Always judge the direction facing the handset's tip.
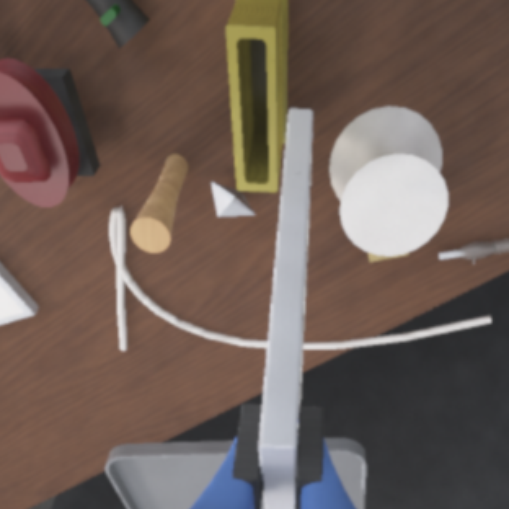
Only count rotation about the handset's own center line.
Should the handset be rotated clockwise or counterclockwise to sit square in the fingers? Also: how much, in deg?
0 degrees
